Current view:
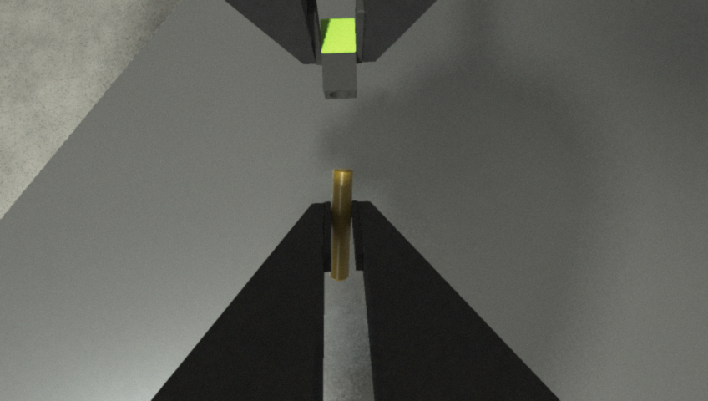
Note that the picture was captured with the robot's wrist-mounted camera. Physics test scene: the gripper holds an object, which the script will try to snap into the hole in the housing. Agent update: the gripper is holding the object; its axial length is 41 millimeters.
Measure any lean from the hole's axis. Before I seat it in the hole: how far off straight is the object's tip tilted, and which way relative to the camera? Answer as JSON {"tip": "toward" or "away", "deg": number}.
{"tip": "toward", "deg": 8}
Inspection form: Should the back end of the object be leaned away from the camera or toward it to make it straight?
The back end should be leaned 8° toward the camera.
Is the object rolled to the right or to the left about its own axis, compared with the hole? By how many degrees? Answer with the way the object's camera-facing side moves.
Right, 1°
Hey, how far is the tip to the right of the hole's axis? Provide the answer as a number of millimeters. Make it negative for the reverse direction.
-0.1
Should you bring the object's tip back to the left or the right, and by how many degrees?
The left, 4°
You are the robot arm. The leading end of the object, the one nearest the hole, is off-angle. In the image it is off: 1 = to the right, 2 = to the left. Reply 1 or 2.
1
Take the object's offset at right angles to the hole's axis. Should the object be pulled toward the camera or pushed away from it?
pulled
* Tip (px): (343,168)
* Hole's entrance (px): (340,94)
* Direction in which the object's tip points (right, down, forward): [0.04, -0.99, -0.17]
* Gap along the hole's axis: 25.7 mm
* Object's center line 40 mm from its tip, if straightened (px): (347,279)
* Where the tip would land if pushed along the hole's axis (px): (340,97)
